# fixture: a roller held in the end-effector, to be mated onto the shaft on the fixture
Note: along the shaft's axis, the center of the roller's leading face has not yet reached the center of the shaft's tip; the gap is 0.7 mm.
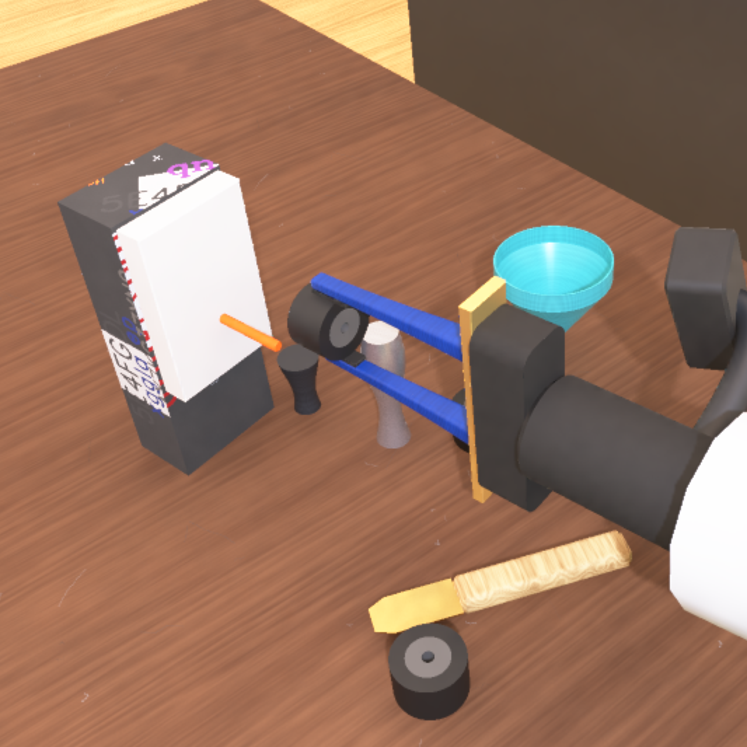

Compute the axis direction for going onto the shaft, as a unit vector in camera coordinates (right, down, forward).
[-0.79, -0.36, 0.50]
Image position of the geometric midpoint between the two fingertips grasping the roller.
(322, 316)
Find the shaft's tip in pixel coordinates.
(278, 346)
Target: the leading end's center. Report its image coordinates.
(312, 311)
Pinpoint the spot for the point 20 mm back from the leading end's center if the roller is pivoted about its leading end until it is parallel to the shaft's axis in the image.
(344, 327)
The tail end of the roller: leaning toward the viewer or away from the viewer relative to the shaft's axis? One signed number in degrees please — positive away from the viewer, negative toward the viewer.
-2
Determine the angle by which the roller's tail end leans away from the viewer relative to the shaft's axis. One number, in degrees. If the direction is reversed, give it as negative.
-2
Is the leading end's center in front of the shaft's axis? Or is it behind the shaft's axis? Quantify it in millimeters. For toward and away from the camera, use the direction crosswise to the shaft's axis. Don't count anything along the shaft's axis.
behind, 9.5 mm
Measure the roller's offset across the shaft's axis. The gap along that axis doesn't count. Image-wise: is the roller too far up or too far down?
Too far up
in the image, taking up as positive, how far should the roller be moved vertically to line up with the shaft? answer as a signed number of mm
-21.2 mm
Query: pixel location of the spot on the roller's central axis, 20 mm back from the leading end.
(343, 327)
